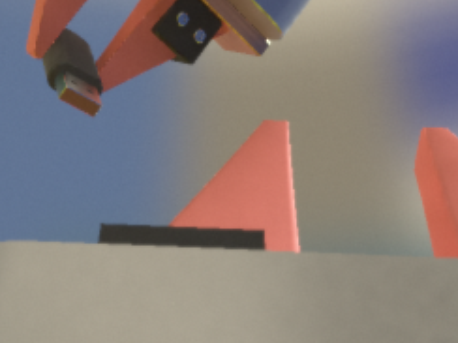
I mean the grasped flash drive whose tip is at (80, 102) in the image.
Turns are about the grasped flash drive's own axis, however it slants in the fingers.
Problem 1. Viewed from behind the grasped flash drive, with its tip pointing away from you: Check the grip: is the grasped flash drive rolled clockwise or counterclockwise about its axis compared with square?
Clockwise

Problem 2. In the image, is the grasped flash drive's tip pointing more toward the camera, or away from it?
Toward

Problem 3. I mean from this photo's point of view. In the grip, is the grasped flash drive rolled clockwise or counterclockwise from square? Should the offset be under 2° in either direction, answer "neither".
Counterclockwise
